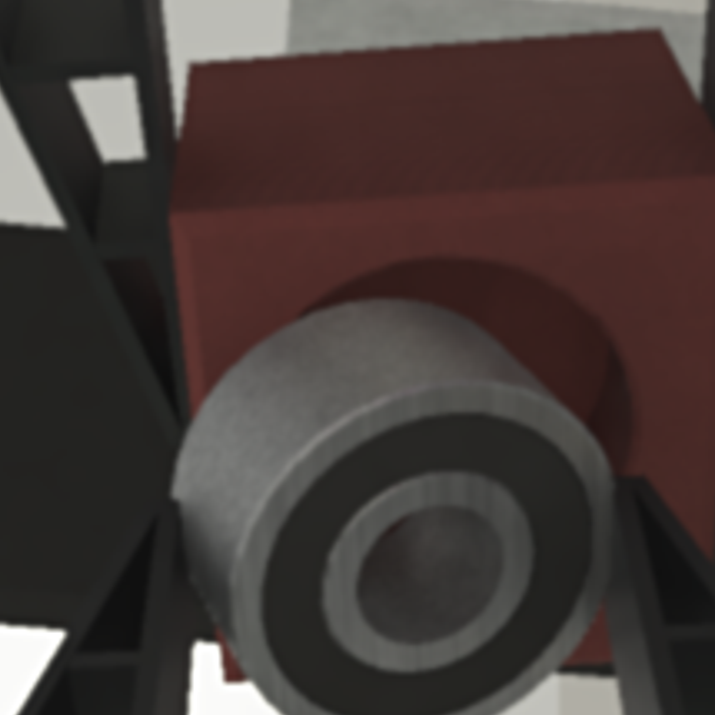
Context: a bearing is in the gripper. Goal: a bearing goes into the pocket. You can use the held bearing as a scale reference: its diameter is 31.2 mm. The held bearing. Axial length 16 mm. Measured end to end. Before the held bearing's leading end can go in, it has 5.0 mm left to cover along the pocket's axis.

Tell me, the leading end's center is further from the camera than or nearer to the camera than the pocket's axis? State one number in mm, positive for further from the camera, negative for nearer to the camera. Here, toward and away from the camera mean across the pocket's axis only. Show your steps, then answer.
Leading end at (358,482), pocket at (442,442)
Gap along the axis ≈ 5.0 mm
Pushed straight in, it lands at (356,452)
Its miss has a component of 1.0 px further from the camera
Scale that way ≈ 10.71 px/mm
Offset = 1.0 / 10.71 = 0.1 mm
So: 0.1
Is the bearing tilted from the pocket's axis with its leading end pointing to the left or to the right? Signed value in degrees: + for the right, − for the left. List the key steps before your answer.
Leading end at (358,482)
10 mm back along its center line: (403,540)
If it were straight, that would be at (362,547)
The difference has a component of 41.1 px to the right
At about 13.13 px/mm, that's 41.1 / 13.13 = 3.1 mm
Its rear end leans asin(3.1 / 10) = 18° that way, so its leading end points to the left
So: -18
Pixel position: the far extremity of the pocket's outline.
(456,601)
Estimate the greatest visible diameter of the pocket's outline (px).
385
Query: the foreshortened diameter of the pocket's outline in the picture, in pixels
337
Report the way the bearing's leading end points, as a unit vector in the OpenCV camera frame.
[-0.31, -0.52, 0.79]
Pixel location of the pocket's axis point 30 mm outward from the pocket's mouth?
(470,647)
